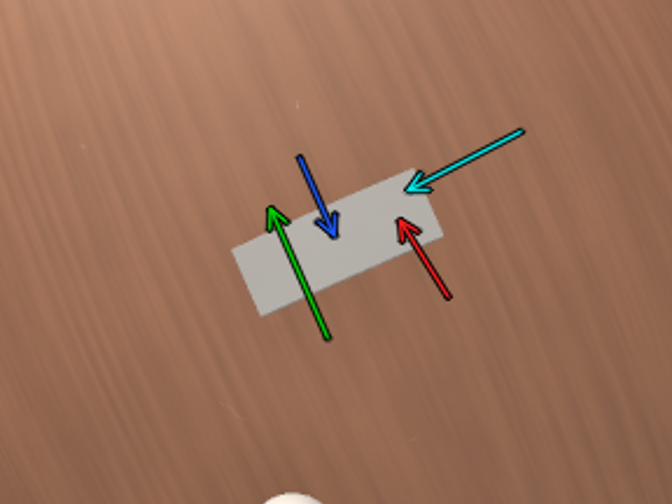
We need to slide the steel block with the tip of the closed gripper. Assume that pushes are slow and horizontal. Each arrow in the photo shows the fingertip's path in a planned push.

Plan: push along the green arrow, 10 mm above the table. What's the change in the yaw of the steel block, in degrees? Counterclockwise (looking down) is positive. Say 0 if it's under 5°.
-54
